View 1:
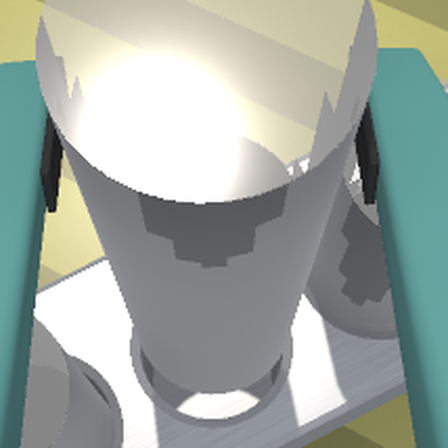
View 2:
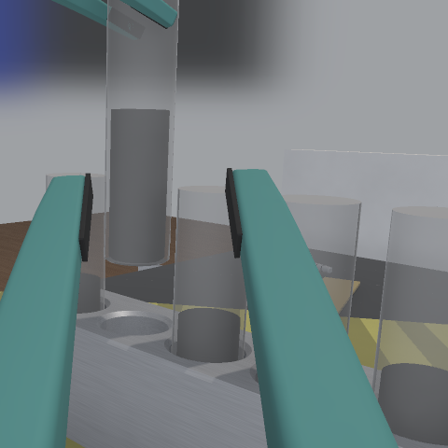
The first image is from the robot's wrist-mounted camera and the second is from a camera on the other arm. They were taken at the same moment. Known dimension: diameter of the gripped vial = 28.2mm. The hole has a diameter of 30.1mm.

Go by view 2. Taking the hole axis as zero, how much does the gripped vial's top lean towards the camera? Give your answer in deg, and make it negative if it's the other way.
0
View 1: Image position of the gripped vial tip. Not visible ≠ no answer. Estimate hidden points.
(212, 318)
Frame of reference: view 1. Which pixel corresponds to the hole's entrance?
(211, 345)
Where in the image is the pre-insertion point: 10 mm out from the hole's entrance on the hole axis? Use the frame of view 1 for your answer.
(210, 336)
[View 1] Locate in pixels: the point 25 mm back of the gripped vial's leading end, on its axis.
(211, 286)
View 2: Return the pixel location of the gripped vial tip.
(136, 259)
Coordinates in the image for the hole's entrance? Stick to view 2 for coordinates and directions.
(134, 322)
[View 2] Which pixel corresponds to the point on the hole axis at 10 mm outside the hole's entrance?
(135, 300)
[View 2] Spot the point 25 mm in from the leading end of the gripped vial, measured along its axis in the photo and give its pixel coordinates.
(137, 201)
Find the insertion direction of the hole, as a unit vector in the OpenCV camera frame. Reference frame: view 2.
[-0.02, 0.98, 0.20]
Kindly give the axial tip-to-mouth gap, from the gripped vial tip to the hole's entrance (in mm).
28.3
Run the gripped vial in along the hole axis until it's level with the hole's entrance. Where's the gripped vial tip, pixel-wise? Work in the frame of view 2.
(134, 322)
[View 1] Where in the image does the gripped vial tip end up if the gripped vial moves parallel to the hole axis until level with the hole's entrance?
(213, 345)
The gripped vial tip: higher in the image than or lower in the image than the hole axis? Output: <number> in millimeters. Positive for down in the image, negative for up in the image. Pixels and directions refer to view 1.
0.1
